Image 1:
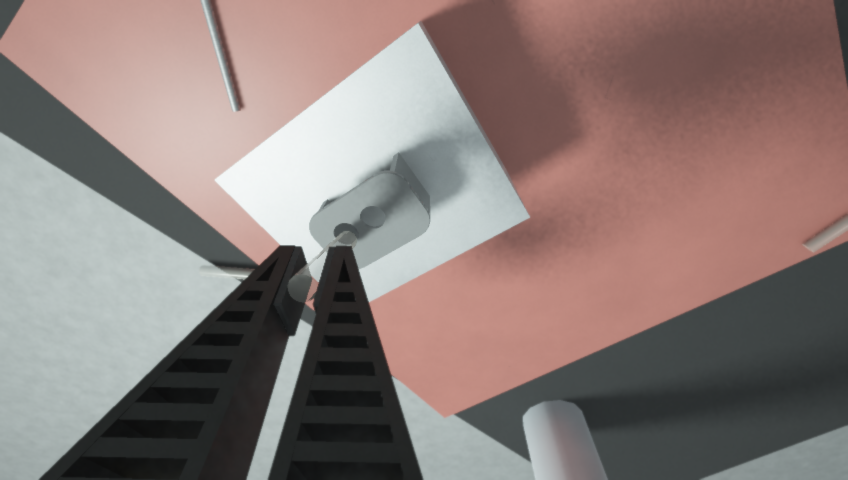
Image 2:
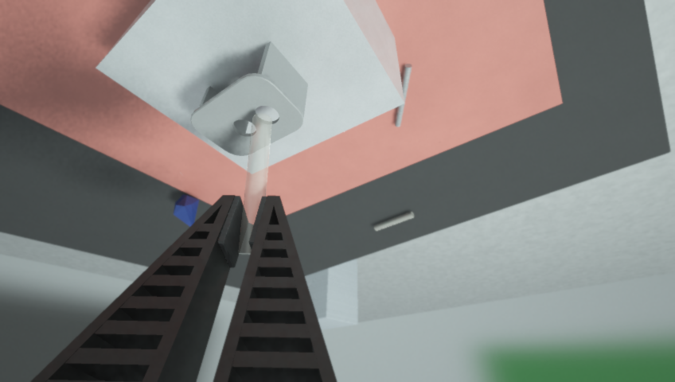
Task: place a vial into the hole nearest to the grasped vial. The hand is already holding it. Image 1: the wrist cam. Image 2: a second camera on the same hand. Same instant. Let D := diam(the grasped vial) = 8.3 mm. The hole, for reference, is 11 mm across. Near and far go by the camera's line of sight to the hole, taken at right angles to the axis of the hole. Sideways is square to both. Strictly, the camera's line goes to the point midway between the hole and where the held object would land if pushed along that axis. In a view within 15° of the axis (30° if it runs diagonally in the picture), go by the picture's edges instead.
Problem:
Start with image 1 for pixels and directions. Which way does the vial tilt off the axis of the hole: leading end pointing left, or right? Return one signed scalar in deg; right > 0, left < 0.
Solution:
7

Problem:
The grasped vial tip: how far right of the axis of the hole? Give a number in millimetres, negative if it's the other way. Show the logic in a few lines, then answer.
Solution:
Leading end at (347, 239), hole at (346, 233)
Gap along the axis ≈ 3.0 mm
Pushed straight in, it lands at (349, 236)
Its miss has a component of 3.7 px right
Scale that way ≈ 2.32 px/mm
Offset = 3.7 / 2.32 = 1.6 mm
=> 1.6

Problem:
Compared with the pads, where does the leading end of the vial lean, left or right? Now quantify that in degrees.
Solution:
0 degrees

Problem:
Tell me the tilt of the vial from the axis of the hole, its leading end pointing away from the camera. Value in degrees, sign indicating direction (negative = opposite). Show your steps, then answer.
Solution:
If it were straight, the vial would be seen about 34° from end-on
It's seen about 18° from end-on
Its tail end leans 34 - 18 = 16° closer to the camera, so its leading end points farther from the camera
=> 16

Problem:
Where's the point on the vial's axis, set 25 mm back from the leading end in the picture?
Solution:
(333, 255)

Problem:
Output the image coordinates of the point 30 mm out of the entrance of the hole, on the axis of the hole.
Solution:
(330, 275)

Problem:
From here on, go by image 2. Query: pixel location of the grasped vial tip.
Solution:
(262, 117)

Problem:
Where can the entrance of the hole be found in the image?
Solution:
(266, 115)

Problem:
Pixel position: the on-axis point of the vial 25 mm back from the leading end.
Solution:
(257, 171)

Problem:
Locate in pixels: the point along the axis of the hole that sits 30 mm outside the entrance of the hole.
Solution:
(254, 167)

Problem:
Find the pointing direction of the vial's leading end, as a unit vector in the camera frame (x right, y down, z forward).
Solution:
[0.02, -0.96, 0.27]

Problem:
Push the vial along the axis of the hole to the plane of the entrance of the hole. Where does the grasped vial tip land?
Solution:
(263, 113)

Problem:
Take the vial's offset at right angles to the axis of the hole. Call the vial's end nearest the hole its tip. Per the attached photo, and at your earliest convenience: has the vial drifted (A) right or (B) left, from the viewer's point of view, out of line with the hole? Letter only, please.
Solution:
B

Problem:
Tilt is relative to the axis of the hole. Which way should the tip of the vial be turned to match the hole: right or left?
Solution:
Right

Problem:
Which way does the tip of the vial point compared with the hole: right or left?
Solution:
Left
